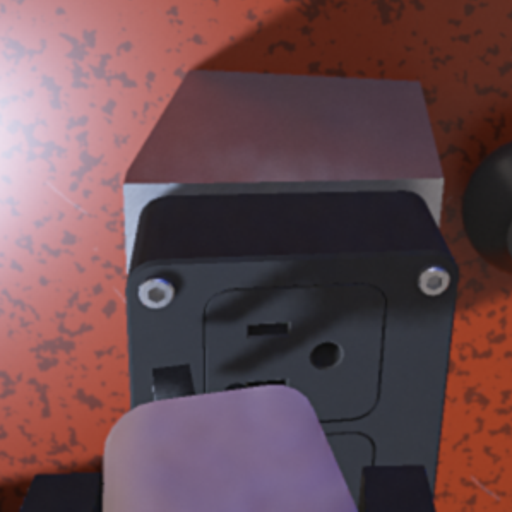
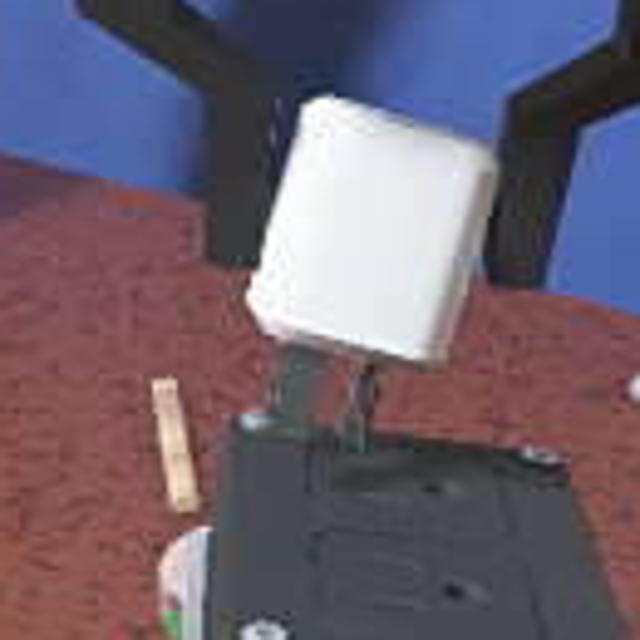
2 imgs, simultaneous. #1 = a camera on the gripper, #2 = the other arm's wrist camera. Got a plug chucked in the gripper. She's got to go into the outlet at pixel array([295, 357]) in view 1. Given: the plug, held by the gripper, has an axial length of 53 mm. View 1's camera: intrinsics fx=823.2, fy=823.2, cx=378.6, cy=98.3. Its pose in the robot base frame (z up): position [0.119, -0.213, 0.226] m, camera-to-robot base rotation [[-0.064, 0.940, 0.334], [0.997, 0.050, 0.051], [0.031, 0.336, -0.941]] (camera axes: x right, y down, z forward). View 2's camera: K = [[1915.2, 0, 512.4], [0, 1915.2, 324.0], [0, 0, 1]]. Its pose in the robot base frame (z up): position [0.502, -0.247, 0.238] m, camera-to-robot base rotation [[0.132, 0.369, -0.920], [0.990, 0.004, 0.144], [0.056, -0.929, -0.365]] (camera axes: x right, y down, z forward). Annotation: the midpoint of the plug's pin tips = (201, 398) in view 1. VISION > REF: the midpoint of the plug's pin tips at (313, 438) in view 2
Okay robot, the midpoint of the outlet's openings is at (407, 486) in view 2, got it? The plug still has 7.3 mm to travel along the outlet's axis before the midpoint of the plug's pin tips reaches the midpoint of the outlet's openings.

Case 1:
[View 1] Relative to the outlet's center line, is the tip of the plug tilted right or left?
left

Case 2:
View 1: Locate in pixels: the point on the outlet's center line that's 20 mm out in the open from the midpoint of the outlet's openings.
(305, 433)

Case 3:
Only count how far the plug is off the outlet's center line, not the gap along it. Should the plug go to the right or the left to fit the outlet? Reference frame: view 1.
It should go to the right.

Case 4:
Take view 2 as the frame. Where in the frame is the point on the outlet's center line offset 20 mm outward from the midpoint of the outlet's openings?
(430, 376)

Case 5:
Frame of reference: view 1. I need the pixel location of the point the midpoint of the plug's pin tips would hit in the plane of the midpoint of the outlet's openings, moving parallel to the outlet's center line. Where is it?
(202, 371)

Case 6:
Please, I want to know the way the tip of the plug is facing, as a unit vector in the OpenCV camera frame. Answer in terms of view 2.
[-0.29, 0.94, 0.15]

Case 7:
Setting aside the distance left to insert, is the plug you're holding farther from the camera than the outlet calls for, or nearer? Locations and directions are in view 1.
Farther

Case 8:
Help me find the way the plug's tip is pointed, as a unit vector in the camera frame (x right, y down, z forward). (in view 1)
[-0.30, -0.17, 0.94]

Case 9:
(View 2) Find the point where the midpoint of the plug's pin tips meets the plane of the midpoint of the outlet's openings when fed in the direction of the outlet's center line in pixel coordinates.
(306, 478)

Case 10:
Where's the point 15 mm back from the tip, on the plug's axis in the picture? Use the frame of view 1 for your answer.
(211, 447)

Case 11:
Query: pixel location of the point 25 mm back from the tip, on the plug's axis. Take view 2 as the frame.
(356, 292)

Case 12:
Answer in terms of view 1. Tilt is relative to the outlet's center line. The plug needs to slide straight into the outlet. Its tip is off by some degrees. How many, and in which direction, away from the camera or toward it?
9.4 degrees, away from the camera.

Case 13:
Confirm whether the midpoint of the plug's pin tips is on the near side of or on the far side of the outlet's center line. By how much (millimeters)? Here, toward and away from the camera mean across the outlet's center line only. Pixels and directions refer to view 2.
near side, 4.3 mm

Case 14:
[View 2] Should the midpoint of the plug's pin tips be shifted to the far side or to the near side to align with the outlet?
far side
